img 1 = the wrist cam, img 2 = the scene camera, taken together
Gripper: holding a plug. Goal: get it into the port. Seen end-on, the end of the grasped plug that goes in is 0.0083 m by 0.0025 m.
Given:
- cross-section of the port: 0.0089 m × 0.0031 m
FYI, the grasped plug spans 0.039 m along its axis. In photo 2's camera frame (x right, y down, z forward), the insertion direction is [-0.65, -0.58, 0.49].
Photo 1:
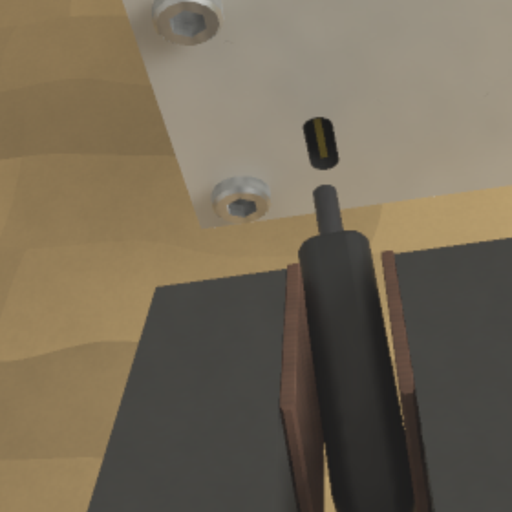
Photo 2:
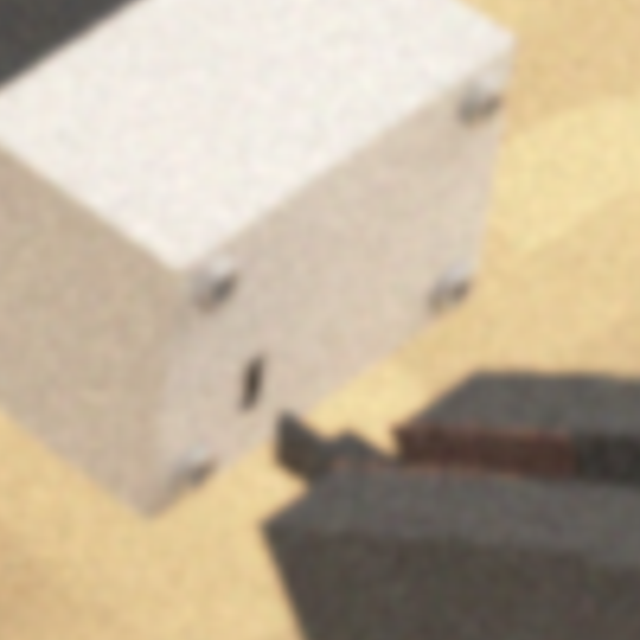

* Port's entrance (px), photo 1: x=321, y=144
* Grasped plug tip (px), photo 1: x=327, y=207
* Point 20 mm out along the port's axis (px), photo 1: x=339, y=307
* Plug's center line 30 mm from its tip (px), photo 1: x=370, y=467
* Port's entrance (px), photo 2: x=252, y=384
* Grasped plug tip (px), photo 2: x=279, y=437
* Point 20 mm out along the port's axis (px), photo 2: x=385, y=479
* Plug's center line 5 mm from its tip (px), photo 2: x=313, y=458
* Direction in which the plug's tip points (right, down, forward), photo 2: [-0.68, -0.53, 0.50]
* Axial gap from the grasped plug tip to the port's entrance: 4.9 mm
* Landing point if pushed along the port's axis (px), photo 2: x=247, y=413
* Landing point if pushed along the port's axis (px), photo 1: x=323, y=170
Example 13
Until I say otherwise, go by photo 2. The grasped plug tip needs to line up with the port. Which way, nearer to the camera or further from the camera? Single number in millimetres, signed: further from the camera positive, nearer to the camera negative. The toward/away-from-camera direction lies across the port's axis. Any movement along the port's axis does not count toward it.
-3.4
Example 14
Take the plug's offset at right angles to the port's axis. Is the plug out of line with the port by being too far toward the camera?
No
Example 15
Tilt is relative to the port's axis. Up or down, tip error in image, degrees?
Down 3°
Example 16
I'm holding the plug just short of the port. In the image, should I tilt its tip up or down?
Up
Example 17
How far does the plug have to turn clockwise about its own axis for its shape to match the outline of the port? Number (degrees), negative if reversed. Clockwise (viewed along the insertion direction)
0
